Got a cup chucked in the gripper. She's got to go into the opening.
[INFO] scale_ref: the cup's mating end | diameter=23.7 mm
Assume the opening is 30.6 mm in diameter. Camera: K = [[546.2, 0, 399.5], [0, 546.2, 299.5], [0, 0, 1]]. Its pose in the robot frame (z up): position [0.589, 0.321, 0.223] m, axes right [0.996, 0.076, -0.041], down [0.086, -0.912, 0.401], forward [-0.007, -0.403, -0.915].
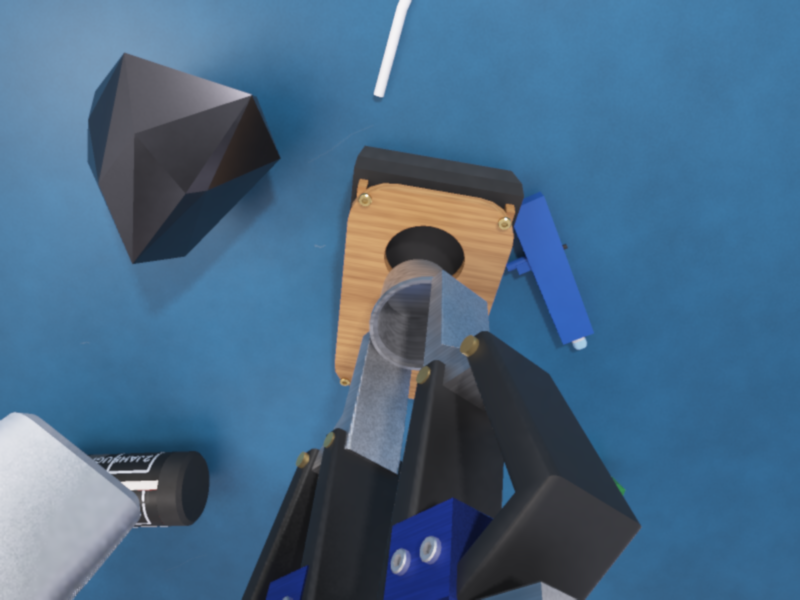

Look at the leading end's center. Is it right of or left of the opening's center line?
left
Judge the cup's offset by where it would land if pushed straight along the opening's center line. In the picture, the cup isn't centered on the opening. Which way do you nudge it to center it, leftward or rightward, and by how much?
Rightward, 2 mm
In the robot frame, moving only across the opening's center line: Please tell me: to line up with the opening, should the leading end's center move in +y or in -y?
-y
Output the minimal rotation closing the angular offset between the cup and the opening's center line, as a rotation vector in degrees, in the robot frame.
[11, -9, -3]
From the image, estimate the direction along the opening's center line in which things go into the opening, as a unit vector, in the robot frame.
[0.03, 0.31, -0.95]
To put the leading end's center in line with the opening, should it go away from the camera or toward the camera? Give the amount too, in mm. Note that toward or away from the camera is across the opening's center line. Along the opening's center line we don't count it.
1 mm away
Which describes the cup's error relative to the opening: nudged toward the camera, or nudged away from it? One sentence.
It's nudged toward the camera.
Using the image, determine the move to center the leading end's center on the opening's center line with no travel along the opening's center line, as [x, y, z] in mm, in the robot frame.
[1.8, -1.3, -0.4]
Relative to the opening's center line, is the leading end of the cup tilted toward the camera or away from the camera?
away
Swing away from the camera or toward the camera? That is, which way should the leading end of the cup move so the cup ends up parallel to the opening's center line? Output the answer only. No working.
toward
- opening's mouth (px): [424, 259]
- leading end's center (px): [416, 289]
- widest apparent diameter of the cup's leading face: 67 px
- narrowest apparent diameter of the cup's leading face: 57 px
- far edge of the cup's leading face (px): [414, 317]
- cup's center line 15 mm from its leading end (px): [421, 312]
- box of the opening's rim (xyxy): [384, 225, 464, 290]
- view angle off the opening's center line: 37°
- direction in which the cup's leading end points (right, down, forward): [-0.08, -0.52, 0.85]
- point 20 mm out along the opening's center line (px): [421, 294]
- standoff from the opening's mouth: 19 mm
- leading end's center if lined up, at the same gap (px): [421, 292]
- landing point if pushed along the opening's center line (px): [419, 256]
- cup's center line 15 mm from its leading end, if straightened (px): [413, 318]
